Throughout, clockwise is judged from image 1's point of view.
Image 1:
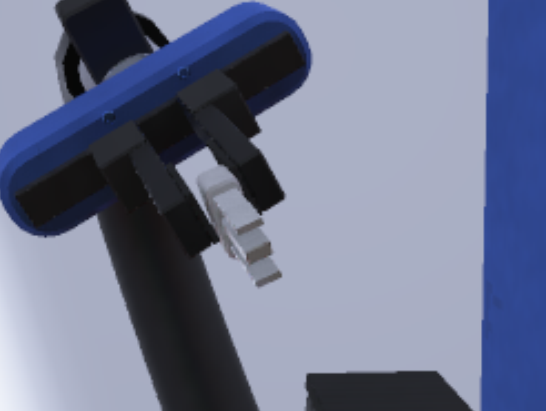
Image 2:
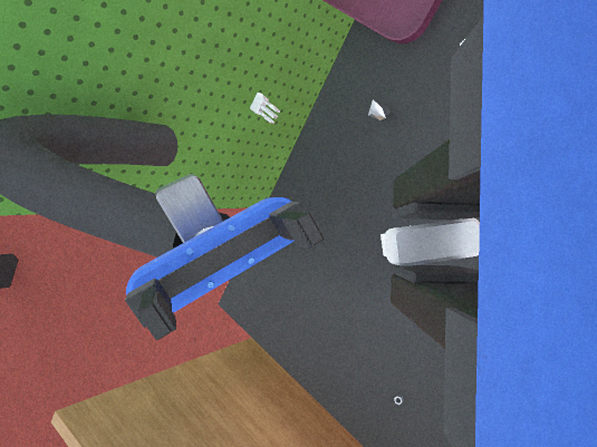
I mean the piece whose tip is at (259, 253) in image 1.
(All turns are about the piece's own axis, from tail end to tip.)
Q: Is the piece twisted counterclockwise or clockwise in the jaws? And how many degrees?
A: 9 degrees clockwise
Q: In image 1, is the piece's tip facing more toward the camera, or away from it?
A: toward
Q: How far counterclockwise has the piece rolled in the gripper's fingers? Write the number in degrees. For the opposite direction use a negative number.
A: -9
